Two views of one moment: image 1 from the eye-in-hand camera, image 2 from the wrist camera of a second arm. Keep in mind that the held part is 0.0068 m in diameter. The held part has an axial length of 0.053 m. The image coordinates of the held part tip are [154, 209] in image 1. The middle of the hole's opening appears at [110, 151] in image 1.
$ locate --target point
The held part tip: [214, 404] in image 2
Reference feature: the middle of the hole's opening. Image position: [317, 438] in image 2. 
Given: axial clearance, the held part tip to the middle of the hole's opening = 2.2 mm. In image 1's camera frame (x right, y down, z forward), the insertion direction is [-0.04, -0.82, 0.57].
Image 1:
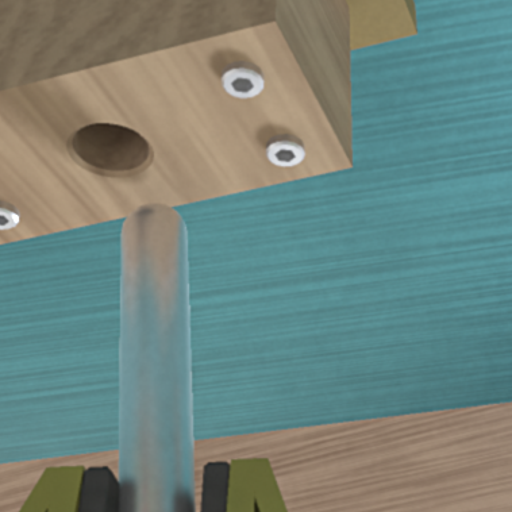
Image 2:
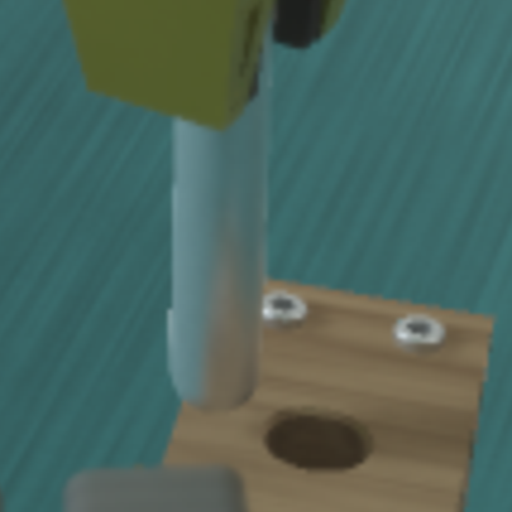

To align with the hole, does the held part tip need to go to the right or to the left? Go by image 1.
Left

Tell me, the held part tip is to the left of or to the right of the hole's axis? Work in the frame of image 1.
Right

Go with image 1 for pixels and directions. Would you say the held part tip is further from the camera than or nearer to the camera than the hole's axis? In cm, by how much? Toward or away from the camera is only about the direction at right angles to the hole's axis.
0.6 cm further

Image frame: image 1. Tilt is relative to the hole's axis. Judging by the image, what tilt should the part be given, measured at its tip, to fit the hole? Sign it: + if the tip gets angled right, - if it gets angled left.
6°

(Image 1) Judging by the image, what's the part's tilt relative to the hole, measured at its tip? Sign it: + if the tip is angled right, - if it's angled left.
-6°
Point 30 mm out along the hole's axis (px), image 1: [69, 417]
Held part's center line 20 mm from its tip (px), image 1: [155, 376]
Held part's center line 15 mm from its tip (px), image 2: [219, 239]
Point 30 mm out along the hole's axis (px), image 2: [362, 87]
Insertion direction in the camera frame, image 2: [-0.06, 0.86, 0.50]
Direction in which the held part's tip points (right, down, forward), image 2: [0.02, 0.83, 0.56]
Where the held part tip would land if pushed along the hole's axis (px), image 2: [211, 428]
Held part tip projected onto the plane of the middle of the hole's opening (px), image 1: [156, 193]

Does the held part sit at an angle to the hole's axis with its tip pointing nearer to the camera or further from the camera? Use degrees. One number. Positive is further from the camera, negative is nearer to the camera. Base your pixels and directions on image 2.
+4

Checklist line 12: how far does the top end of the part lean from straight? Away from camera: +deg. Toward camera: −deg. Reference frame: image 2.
-4°
